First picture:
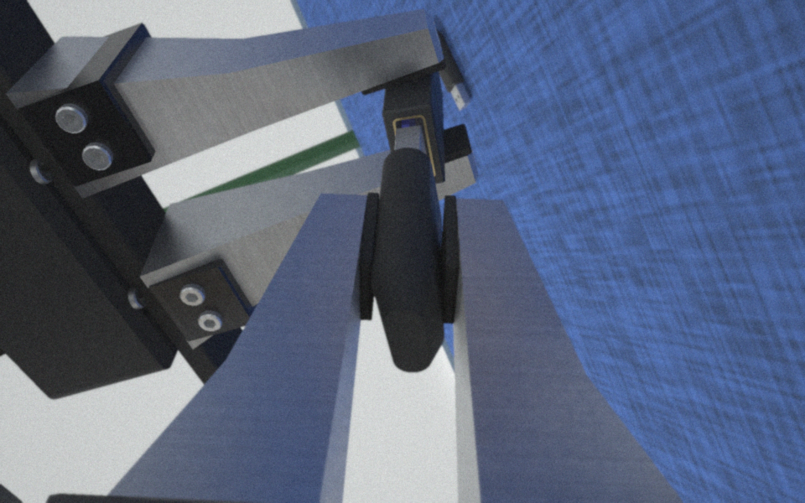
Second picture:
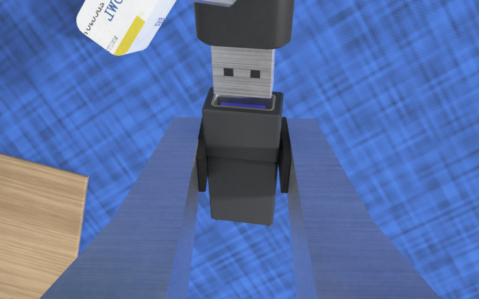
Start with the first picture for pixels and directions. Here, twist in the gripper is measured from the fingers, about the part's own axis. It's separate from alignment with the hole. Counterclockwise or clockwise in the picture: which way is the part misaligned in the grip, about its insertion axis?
counterclockwise
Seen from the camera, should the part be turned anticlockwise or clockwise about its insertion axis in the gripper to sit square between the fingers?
Clockwise
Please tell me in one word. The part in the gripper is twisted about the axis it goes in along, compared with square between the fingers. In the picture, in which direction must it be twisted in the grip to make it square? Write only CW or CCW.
CW
